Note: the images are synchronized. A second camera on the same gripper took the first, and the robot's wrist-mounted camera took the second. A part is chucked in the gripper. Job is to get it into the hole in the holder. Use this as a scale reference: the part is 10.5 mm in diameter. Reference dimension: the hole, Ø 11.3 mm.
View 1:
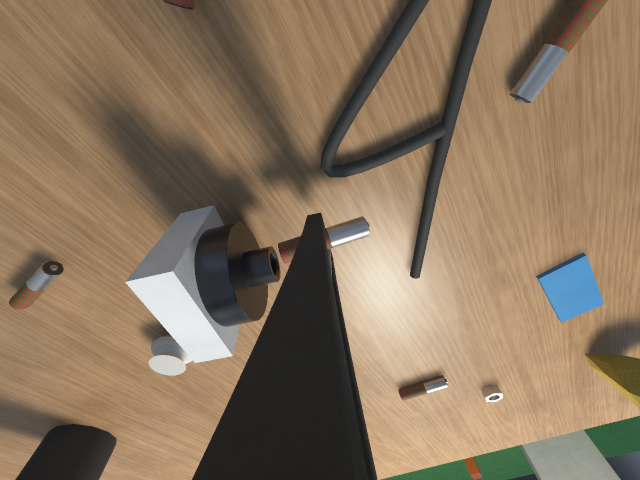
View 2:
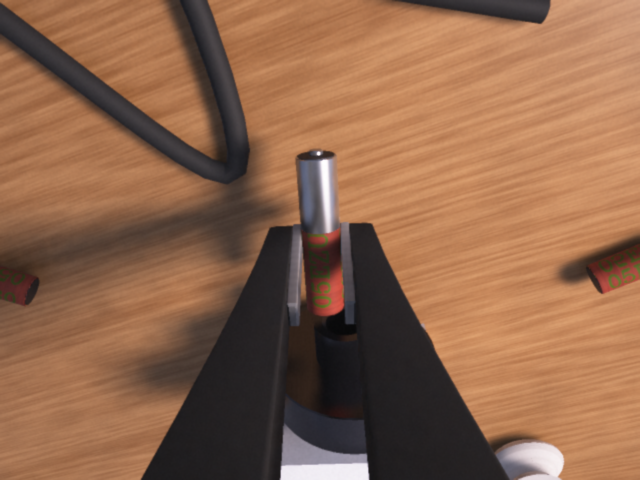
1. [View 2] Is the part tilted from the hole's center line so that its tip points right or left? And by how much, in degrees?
right, 1 degree
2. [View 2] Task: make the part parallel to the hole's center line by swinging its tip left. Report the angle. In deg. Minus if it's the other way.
1
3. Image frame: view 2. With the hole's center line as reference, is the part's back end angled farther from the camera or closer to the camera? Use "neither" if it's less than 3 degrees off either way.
farther
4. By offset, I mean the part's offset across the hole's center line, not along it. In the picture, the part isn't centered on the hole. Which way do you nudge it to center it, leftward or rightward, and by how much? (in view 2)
Rightward, 5.4 mm
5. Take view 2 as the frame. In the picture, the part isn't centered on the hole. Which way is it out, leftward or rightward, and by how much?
Leftward, 5.4 mm
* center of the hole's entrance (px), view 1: (274, 263)
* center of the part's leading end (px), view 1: (281, 253)
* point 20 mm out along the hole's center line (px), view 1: (313, 255)
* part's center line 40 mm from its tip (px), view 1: (358, 228)
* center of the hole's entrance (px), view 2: (344, 319)
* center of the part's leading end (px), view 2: (325, 307)
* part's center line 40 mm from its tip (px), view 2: (316, 170)
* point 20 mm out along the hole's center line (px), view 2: (343, 262)
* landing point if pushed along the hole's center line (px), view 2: (326, 320)
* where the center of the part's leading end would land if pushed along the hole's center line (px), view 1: (271, 255)
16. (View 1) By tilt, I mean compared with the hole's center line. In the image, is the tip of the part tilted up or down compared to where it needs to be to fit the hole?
down
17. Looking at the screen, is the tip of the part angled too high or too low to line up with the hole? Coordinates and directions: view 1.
Too low
